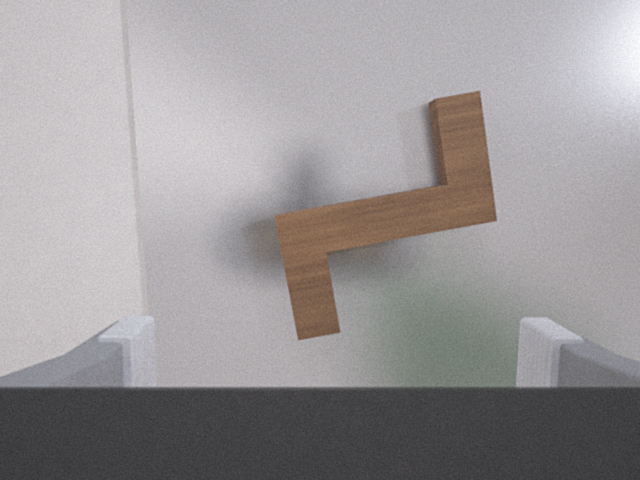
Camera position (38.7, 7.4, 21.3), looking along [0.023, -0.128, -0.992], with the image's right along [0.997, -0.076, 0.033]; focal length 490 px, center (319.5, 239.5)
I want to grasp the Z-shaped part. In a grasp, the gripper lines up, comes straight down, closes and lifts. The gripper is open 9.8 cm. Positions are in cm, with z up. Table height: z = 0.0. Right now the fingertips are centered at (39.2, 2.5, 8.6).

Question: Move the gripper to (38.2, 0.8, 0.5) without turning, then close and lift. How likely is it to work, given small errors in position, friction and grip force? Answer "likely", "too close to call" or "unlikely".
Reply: likely

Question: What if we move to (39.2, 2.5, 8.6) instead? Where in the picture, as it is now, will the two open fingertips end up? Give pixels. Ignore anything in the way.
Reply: (155, 357) and (517, 357)

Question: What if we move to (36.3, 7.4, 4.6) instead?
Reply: (86, 180) and (378, 184)

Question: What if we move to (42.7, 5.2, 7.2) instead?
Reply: (279, 241) and (611, 244)
